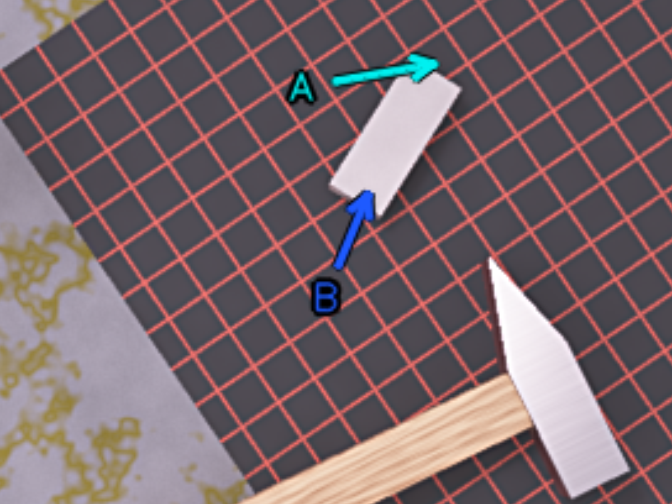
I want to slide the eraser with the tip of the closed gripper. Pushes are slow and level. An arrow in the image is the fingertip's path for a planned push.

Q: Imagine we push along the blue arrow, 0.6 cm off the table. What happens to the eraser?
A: It slides along with almost no turn.
